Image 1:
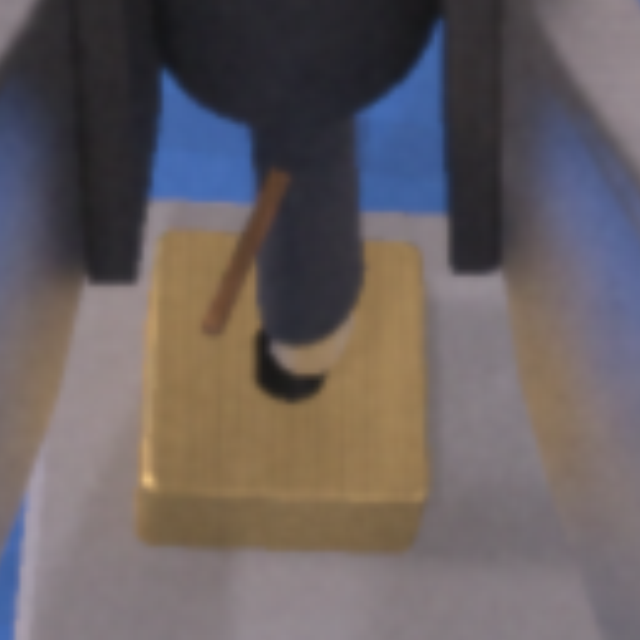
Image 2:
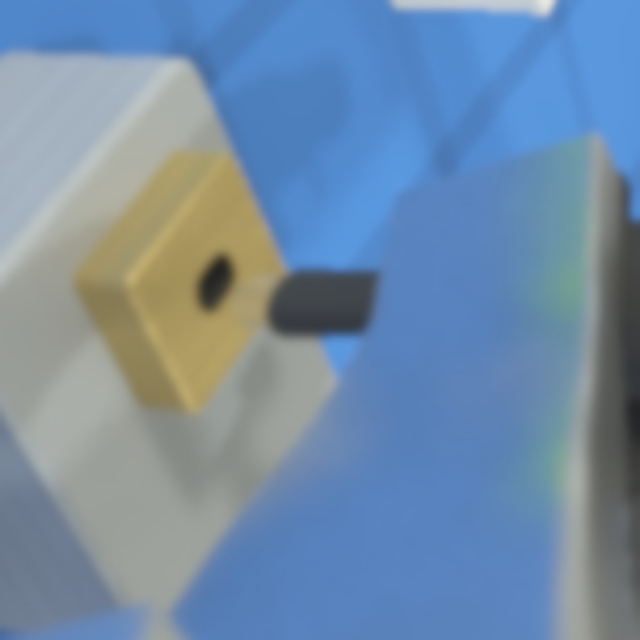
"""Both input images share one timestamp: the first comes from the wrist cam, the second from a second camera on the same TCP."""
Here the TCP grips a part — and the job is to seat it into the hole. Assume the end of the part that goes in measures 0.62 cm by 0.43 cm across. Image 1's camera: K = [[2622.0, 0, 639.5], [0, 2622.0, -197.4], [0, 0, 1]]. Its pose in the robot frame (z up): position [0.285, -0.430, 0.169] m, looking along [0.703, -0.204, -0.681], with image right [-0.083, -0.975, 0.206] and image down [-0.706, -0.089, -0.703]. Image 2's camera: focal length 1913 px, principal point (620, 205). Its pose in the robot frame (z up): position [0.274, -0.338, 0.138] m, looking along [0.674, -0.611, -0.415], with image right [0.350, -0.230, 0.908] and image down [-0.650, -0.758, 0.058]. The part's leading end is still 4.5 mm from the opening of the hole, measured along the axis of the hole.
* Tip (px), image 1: (314, 332)
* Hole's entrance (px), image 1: (290, 357)
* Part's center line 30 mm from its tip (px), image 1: (299, 36)
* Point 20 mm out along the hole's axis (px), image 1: (330, 162)
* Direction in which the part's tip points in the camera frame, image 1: [-0.07, 0.67, 0.74]
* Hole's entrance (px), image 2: (215, 282)
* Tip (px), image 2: (253, 301)
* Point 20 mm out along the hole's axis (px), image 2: (397, 299)
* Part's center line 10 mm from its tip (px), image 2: (335, 303)
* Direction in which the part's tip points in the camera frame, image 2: [-0.84, 0.02, 0.54]
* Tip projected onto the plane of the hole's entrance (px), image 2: (213, 298)
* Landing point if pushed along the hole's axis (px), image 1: (305, 373)

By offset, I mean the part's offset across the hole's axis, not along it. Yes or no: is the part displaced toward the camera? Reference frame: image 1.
Yes

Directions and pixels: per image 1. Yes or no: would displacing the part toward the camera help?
No

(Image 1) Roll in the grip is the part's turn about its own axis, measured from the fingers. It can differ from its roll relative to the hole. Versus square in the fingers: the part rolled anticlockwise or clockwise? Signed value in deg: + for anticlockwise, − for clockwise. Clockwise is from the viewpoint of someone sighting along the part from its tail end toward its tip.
-19.2

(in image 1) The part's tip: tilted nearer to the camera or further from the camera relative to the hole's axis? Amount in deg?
Further, 4.6°

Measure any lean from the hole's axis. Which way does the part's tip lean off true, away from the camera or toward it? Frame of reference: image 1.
Away

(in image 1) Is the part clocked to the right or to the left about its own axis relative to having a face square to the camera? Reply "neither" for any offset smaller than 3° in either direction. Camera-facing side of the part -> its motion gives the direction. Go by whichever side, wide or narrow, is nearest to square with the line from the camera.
Left

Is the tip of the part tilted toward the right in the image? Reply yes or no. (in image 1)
yes

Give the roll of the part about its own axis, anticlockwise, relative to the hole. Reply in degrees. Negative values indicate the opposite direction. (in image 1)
-19.2

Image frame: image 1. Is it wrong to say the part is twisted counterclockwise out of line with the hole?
Yes
